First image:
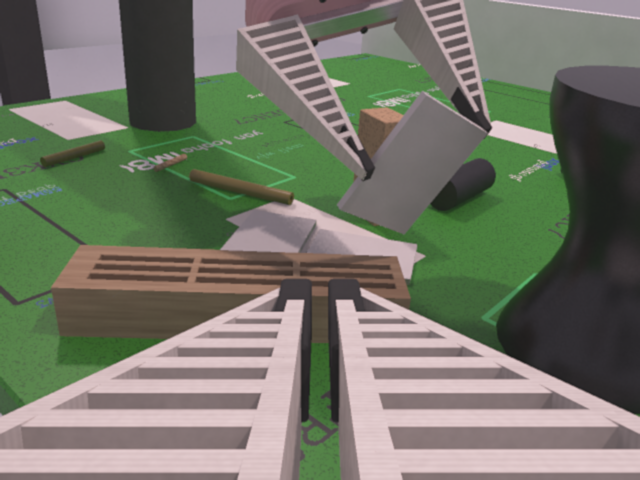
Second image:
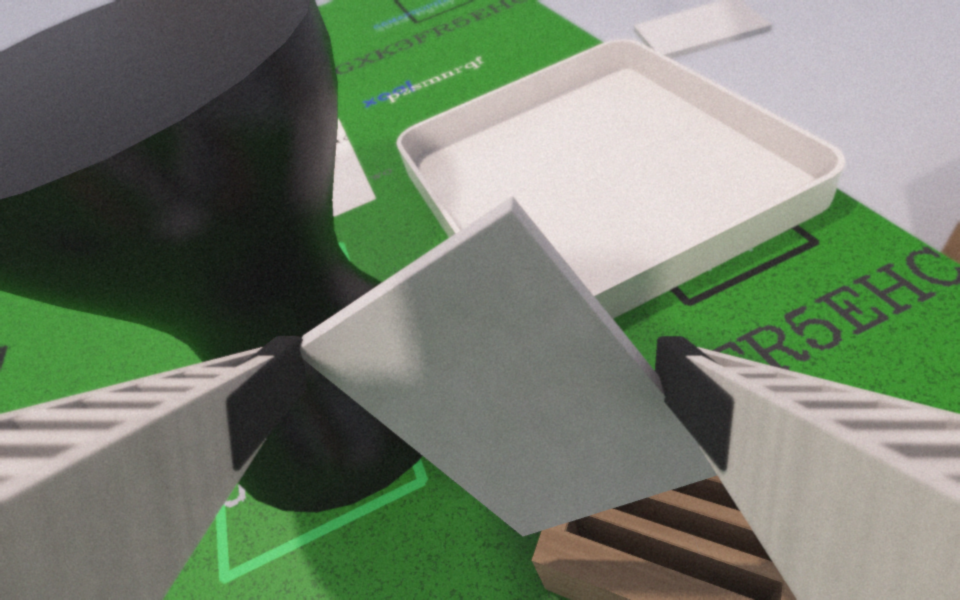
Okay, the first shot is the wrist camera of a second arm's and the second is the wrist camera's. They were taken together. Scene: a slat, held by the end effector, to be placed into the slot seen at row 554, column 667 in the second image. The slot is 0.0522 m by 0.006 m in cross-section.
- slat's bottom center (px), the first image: (371, 220)
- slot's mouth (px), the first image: (345, 265)
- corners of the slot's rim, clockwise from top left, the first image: (299, 261), (389, 264), (391, 269), (300, 266)
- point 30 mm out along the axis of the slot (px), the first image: (349, 218)
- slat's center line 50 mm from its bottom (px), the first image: (428, 148)
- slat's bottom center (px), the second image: (615, 498)
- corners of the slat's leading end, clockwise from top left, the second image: (524, 519), (722, 454), (727, 472), (523, 536)
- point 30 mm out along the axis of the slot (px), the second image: (673, 513)
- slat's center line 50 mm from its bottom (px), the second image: (475, 363)
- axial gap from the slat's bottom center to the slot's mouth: 29.2 mm
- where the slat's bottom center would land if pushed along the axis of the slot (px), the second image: (618, 539)
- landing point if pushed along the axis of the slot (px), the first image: (366, 265)

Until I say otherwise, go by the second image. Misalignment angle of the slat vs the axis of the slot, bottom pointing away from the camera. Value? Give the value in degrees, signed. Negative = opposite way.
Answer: -7.7

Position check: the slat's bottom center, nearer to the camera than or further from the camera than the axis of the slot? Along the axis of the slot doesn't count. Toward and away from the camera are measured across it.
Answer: further

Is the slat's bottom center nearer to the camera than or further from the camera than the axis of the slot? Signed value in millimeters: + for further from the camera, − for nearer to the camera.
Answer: 1.8

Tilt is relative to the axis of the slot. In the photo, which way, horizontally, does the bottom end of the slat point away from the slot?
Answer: Right

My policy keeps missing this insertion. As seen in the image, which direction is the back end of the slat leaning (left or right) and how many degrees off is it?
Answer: Left, 29.4 degrees

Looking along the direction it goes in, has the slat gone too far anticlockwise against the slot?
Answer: Yes

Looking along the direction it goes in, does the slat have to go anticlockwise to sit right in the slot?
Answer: No

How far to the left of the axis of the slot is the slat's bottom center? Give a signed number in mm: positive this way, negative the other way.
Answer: 12.4
